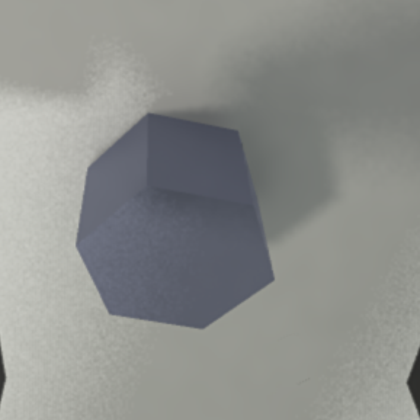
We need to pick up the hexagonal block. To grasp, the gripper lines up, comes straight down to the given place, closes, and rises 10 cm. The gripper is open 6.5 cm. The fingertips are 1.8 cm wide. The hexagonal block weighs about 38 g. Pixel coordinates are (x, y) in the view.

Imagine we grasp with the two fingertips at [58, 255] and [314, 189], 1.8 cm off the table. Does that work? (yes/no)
yes
